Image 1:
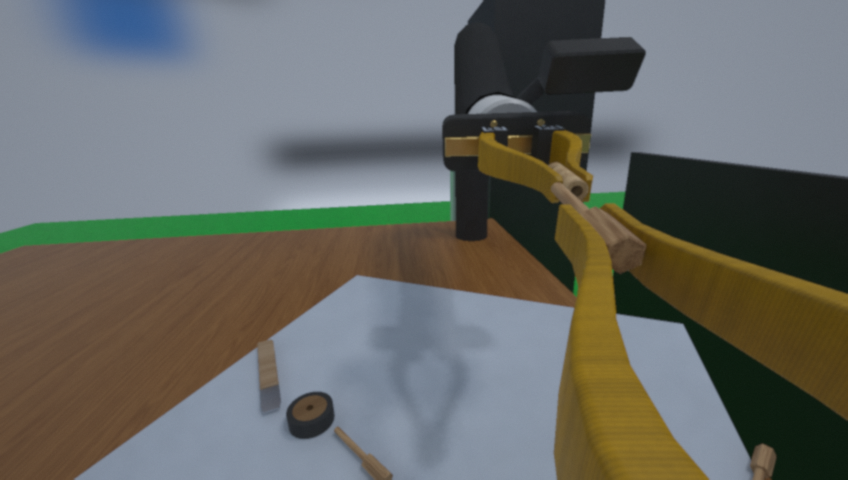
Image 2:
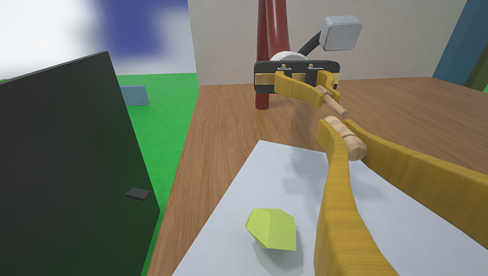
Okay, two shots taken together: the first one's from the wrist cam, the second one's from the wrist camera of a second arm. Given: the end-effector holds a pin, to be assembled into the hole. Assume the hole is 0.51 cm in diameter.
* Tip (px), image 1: (557, 188)
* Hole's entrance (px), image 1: (576, 191)
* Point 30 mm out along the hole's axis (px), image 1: (606, 216)
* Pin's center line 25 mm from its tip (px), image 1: (576, 207)
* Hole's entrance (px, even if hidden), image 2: (329, 123)
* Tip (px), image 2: (344, 114)
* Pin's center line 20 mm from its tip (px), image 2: (334, 105)
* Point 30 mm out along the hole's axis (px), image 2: (316, 108)
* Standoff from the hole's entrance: 5.9 mm
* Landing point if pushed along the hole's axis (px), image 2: (349, 118)
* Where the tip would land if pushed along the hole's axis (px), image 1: (553, 184)

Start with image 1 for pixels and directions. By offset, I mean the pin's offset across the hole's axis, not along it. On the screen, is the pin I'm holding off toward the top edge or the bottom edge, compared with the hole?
top

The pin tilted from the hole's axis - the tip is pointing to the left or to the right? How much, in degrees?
1° right

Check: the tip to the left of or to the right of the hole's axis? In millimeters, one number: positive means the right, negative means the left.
-10.3

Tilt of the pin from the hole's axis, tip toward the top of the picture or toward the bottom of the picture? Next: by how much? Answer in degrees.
1° down

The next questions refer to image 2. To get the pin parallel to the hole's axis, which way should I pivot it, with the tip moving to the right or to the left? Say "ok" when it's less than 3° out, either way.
ok
